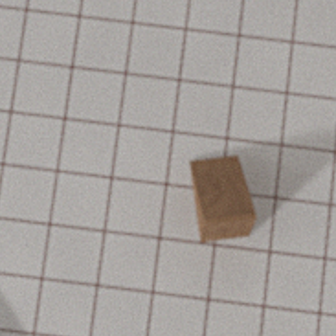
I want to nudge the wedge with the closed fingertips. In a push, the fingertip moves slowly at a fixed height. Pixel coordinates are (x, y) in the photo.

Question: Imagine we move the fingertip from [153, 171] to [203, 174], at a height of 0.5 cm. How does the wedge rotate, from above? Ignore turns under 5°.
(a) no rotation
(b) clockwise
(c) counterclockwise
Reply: b
